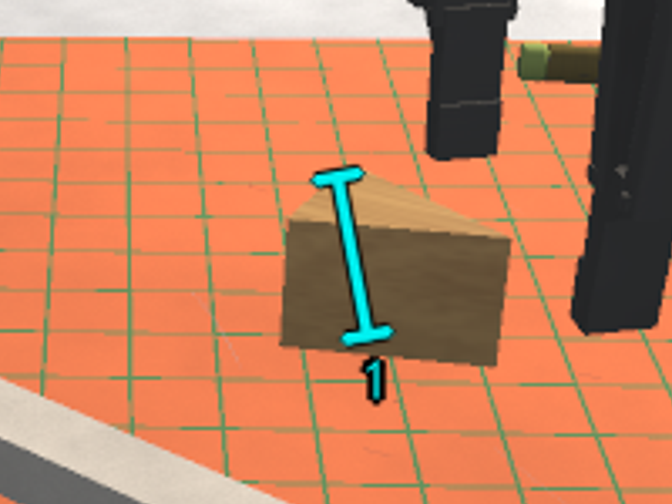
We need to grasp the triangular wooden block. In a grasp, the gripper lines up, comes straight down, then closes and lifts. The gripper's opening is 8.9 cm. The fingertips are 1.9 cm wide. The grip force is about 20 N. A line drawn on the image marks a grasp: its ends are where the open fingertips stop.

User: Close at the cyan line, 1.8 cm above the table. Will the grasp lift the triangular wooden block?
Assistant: Yes.
